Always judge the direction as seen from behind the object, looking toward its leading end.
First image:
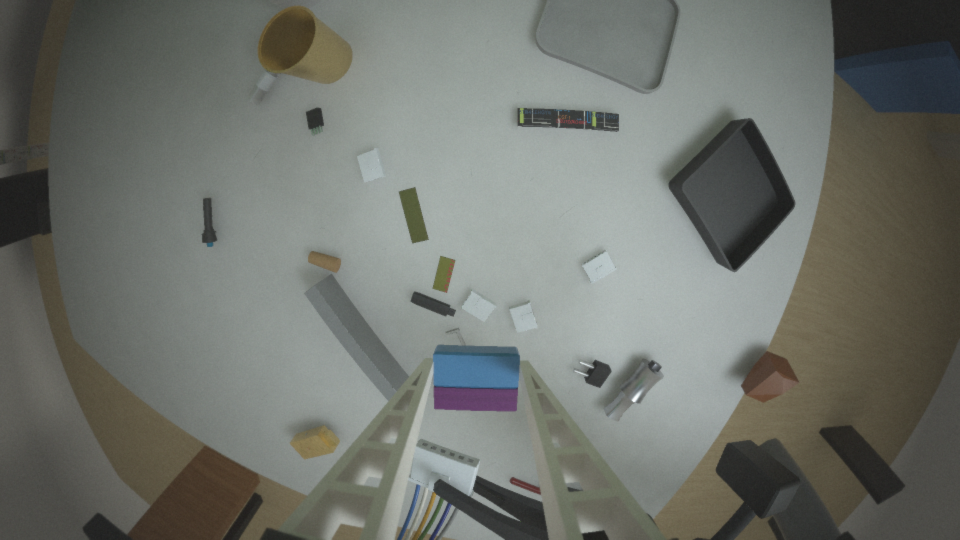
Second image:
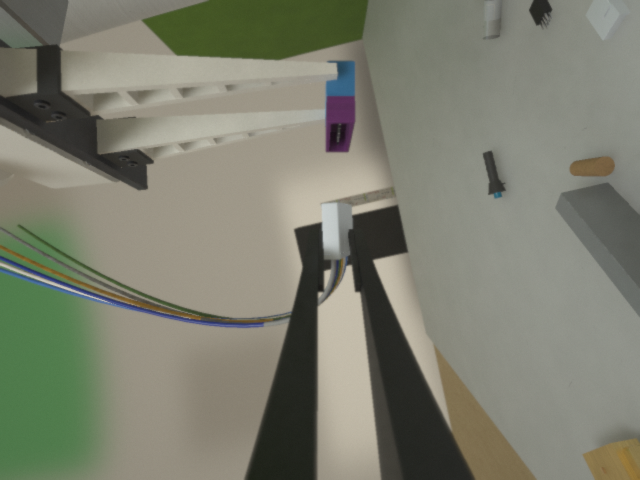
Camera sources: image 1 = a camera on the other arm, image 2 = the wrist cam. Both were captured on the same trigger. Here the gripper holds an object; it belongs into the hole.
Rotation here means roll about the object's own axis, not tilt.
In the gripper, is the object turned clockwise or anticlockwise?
anticlockwise
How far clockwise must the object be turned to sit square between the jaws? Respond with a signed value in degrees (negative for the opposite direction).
16
